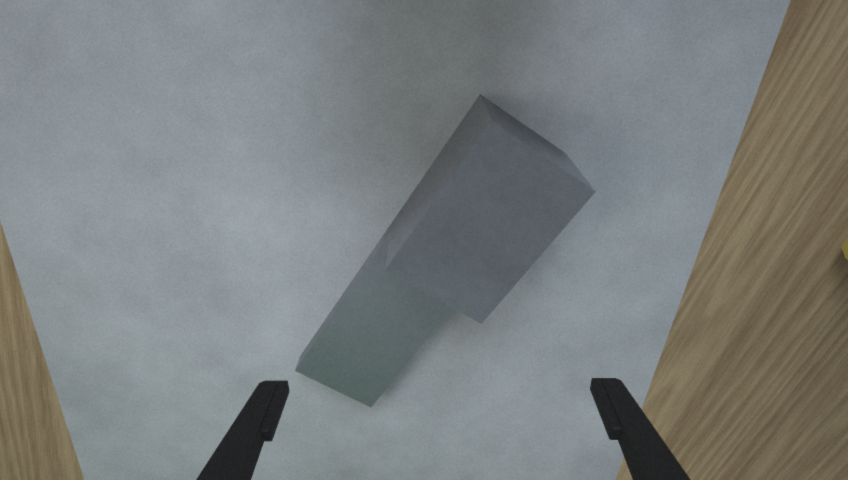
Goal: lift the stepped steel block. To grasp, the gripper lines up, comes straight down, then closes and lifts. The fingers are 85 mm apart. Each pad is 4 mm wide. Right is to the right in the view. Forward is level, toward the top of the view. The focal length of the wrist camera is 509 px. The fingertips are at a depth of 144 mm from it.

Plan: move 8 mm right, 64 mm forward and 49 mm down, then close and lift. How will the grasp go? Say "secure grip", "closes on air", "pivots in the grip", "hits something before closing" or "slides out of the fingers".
slides out of the fingers

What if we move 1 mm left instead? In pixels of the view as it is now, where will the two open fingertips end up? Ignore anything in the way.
(284, 385) and (585, 382)

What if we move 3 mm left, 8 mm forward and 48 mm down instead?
(312, 273) and (547, 270)

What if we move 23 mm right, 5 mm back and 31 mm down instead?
(381, 333) and (632, 331)

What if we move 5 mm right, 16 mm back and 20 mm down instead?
(324, 380) and (580, 378)

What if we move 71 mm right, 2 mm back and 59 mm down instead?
(509, 282) and (732, 280)

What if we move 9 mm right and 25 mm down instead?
(334, 331) and (595, 328)
